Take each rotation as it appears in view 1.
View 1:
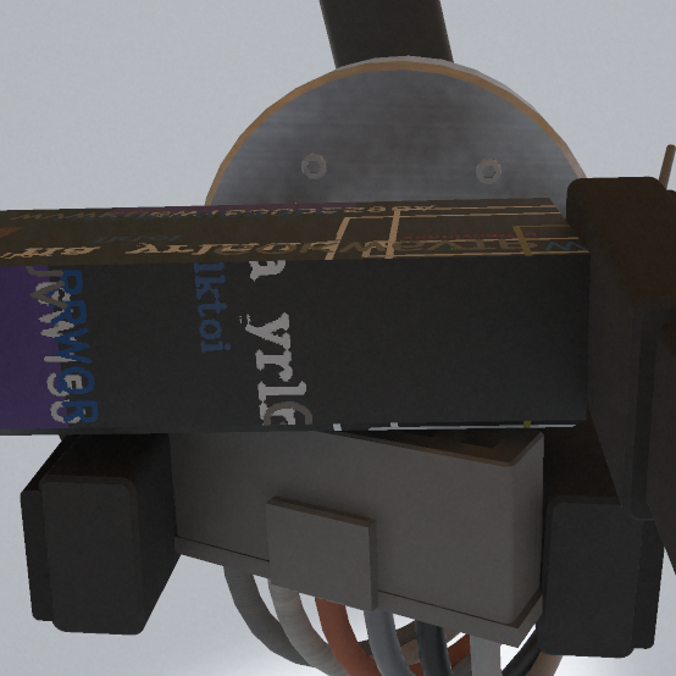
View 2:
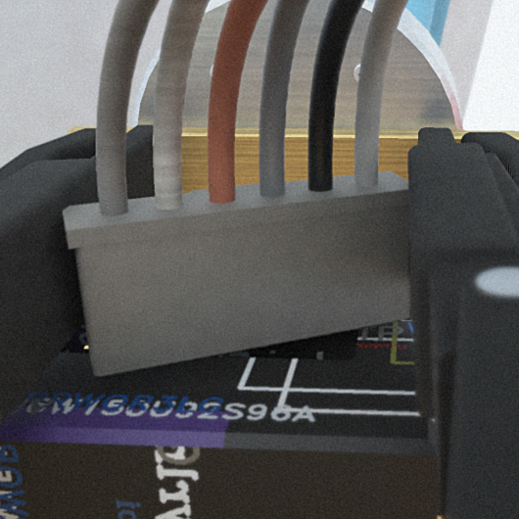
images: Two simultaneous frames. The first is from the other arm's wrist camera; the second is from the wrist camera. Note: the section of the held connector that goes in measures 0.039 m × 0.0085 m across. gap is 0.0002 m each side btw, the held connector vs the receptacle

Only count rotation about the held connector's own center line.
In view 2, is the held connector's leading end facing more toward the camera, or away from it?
Away
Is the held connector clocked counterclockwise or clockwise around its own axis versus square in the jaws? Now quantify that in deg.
Clockwise, 25 degrees
